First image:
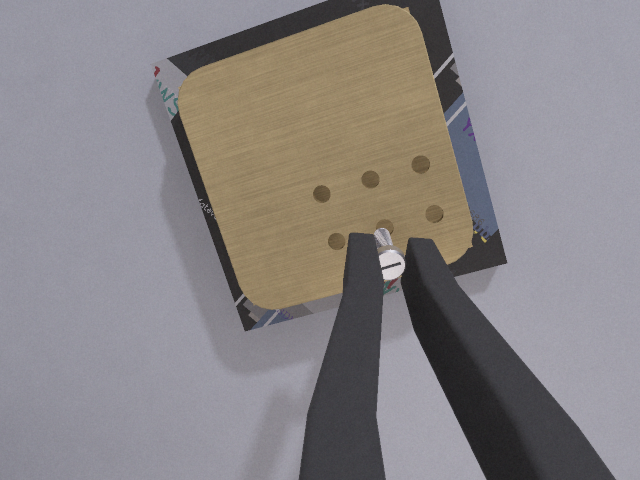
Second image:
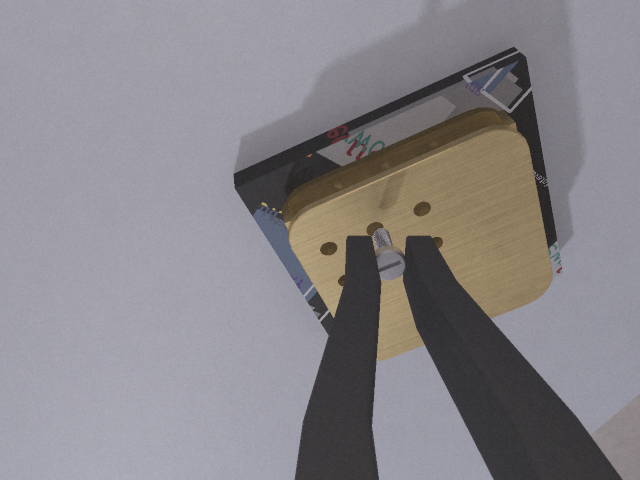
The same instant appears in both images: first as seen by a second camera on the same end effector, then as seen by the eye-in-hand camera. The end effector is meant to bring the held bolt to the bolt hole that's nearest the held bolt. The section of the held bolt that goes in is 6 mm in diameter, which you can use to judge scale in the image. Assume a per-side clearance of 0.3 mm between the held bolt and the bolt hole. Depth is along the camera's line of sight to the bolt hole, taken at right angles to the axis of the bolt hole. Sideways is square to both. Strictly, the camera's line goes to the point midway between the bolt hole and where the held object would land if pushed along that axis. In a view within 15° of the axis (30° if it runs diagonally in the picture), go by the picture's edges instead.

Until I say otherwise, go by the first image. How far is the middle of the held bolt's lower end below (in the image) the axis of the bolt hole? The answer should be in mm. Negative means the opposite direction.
1
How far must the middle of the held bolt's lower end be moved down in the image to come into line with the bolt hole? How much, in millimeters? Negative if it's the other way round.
-1
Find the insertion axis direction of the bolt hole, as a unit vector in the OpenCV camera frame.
[0.12, -0.22, 0.97]
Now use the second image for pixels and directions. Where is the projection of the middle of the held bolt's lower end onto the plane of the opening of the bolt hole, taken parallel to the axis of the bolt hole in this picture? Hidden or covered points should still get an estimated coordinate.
(377, 225)
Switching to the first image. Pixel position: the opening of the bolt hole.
(384, 227)
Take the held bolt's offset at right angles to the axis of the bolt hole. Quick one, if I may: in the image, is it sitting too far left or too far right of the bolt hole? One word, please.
left
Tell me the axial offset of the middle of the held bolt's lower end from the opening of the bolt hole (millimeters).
6 mm
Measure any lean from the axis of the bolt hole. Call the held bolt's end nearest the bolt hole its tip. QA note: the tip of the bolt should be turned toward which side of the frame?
Right
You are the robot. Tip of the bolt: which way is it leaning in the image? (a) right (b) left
b
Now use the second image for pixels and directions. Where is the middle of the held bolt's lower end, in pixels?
(381, 235)
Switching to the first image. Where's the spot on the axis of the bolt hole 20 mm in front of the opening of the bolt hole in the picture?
(384, 239)
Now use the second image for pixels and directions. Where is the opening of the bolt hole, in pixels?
(375, 229)
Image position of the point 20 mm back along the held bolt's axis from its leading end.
(388, 261)
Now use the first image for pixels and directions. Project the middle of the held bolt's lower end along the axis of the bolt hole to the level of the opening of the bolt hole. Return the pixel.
(381, 231)
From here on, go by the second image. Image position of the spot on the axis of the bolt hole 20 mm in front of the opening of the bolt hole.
(388, 264)
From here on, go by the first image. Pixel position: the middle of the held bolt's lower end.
(381, 234)
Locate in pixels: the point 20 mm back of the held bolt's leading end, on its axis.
(388, 260)
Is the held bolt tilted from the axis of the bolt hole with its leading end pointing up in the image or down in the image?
up
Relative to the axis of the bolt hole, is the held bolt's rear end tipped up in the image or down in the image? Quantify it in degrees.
down, 14°
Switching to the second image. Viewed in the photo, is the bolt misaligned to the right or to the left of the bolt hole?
Right
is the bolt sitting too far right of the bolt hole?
yes
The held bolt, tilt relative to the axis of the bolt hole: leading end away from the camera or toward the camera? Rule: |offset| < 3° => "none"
away
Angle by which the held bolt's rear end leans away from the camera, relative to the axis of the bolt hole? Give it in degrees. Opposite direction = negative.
-15
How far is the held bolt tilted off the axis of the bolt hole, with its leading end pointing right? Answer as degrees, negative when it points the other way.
3
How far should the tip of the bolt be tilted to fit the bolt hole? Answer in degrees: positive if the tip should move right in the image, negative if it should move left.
-3°
